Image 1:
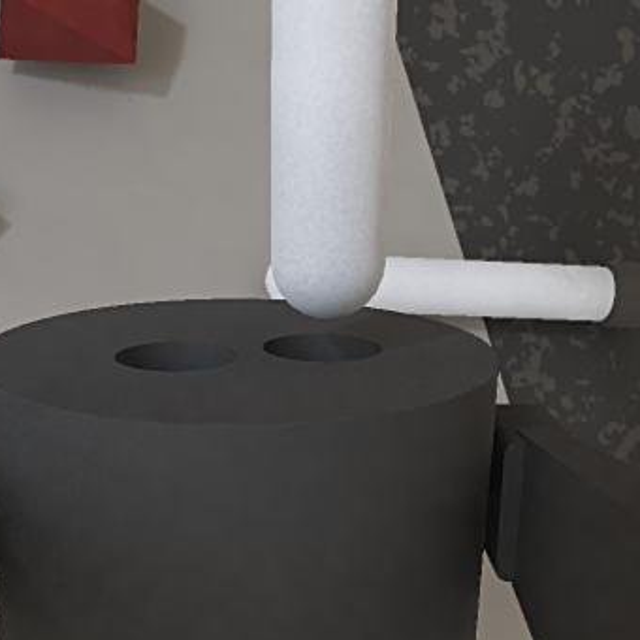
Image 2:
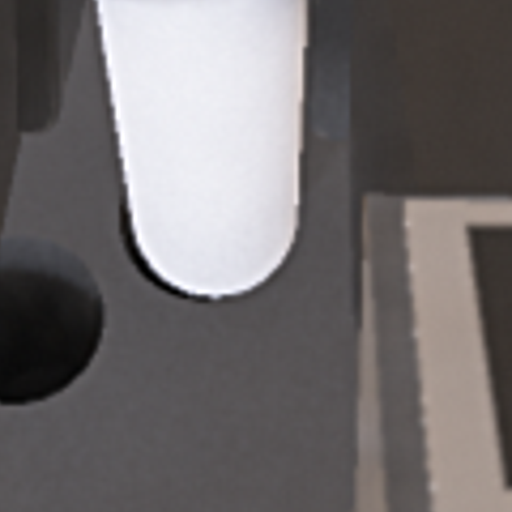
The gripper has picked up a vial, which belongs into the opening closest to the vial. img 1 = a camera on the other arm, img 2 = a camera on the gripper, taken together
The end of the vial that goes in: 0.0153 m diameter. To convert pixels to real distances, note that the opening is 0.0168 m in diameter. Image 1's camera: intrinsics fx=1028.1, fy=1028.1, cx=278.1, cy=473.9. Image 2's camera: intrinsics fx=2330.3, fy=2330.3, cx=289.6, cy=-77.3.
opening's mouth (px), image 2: (204, 217)
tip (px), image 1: (326, 317)
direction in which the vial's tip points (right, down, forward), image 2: [-0.01, 0.43, 0.90]
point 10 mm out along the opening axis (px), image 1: (323, 275)
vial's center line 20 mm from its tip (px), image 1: (330, 162)
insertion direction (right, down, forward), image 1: [-0.01, 0.94, 0.35]
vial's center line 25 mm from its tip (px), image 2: (211, 148)
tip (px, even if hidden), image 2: (216, 237)
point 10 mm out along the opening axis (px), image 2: (201, 184)
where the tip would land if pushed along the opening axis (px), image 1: (326, 353)
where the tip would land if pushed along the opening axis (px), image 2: (217, 253)

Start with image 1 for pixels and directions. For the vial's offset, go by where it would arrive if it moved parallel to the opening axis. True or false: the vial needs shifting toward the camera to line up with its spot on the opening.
False

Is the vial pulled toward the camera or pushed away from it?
pulled
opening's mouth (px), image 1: (321, 347)
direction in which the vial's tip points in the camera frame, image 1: [-0.01, 0.94, 0.35]

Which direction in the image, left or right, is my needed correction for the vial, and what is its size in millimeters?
Left, 0.6 mm

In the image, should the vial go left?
Yes
